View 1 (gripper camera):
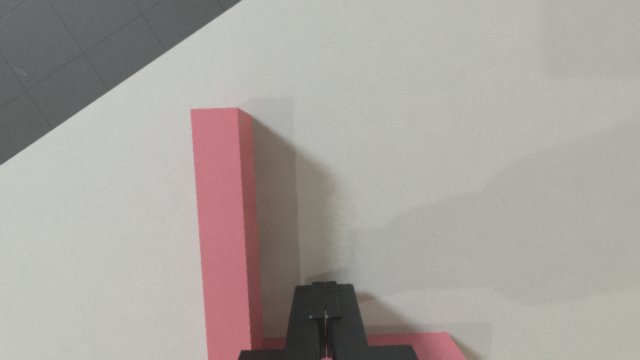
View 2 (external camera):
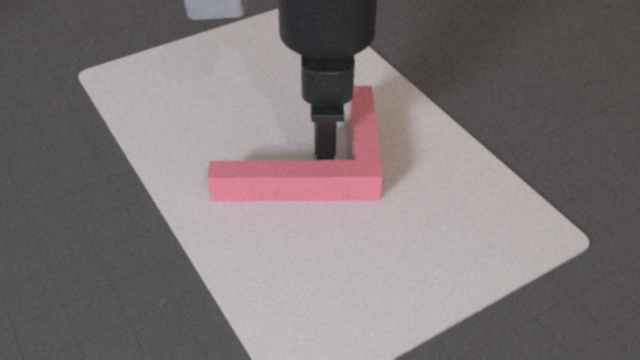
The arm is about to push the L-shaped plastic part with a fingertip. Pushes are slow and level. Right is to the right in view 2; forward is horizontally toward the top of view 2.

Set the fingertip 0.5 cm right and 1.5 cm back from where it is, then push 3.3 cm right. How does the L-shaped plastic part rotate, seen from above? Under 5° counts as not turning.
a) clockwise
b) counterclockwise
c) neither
c
